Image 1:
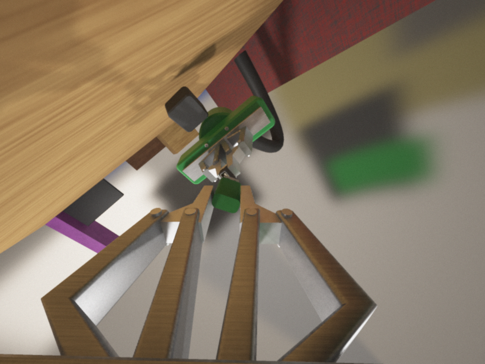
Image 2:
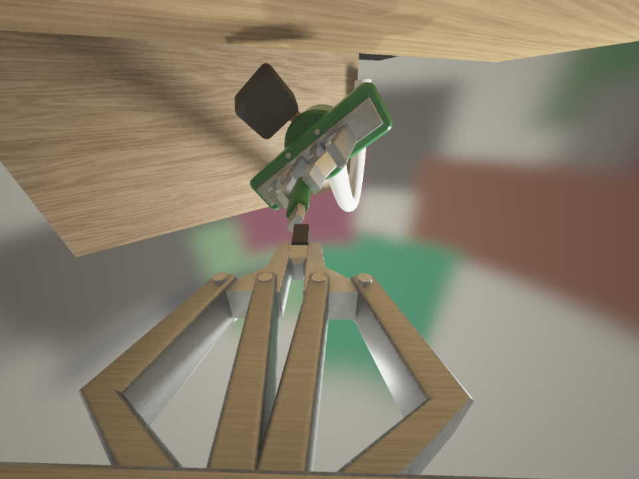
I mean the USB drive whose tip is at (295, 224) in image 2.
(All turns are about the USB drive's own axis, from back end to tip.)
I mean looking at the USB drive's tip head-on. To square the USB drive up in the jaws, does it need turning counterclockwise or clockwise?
Clockwise
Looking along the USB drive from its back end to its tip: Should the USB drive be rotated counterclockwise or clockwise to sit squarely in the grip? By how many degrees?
Counterclockwise, 20°
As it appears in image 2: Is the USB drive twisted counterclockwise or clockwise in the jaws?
Counterclockwise
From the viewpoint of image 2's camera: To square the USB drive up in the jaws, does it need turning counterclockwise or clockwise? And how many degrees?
Clockwise, 20°
